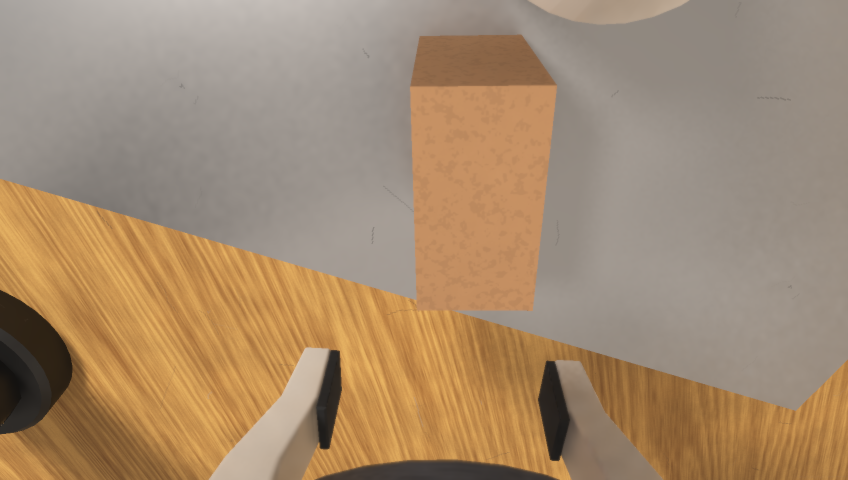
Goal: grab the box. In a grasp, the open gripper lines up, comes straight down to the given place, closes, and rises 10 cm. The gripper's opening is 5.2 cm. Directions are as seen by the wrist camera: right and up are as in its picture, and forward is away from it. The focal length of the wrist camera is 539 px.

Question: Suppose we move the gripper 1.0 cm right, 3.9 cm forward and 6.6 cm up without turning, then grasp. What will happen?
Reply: It's held firmly, and lifts cleanly.

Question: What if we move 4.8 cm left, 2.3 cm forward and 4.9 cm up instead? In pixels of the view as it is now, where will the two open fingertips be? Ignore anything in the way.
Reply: [193, 189] and [366, 197]

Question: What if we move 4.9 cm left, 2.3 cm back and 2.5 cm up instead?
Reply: [97, 282] and [337, 294]
